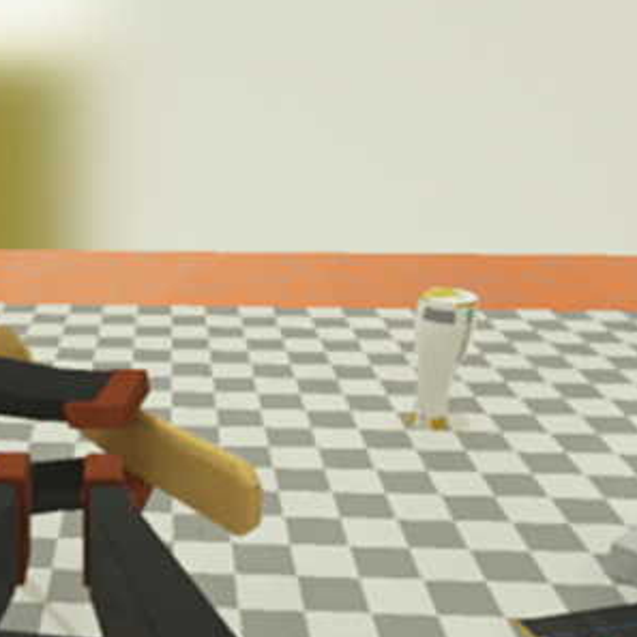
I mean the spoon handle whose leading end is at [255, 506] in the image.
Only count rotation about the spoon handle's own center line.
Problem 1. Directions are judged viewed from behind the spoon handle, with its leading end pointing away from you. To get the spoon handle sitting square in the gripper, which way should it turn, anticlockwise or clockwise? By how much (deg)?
clockwise, 9°
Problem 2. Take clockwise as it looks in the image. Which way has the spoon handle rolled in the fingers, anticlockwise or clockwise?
clockwise
